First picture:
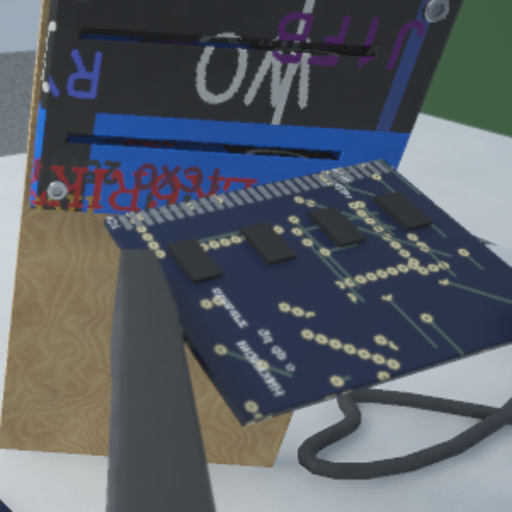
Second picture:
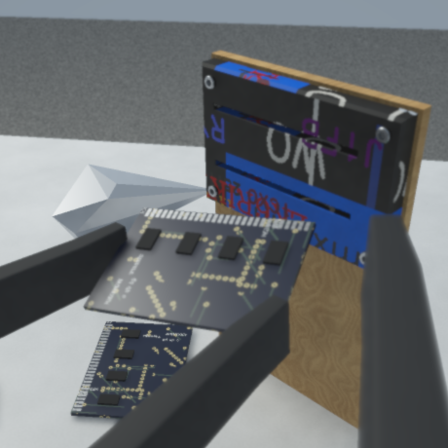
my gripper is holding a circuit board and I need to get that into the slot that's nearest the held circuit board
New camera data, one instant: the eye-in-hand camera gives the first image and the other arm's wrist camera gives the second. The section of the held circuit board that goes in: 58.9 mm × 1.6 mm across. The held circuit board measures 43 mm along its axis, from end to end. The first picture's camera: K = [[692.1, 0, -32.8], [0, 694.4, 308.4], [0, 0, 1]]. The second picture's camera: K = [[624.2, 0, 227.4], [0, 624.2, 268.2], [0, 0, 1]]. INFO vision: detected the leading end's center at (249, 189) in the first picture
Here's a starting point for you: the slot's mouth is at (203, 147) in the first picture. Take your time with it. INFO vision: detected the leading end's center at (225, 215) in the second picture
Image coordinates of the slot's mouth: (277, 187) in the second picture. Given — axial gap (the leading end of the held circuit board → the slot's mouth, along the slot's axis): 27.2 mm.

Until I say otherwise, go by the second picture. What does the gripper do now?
Swing the circuit board's tail end 26° toward the top of the picture and 7° away from the viewer, pivoting on its leading end. Turn it 4° clockwise, as seen from its tail end. Move the circuit board 0.16 cm away from the viewer. Then push it straight in.
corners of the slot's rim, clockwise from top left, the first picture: (69, 133), (340, 151), (337, 160), (68, 143)
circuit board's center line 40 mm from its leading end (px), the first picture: (405, 356)
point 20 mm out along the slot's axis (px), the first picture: (229, 180)
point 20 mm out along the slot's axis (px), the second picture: (237, 209)
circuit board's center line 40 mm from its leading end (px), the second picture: (176, 315)
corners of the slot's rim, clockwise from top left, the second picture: (216, 160), (348, 213), (348, 219), (216, 165)
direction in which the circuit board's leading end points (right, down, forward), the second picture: [0.34, -0.74, 0.58]
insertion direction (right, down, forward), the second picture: [0.69, -0.42, 0.59]
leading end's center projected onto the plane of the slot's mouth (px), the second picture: (280, 186)
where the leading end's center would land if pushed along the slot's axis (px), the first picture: (210, 142)

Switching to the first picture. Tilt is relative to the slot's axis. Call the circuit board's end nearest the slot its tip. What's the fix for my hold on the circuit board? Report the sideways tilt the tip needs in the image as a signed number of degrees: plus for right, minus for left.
21°

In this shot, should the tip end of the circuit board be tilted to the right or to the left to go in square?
It should be tilted to the right.

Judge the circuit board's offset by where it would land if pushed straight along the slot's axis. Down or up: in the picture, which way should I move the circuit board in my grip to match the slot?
down

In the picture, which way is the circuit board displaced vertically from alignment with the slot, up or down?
Up
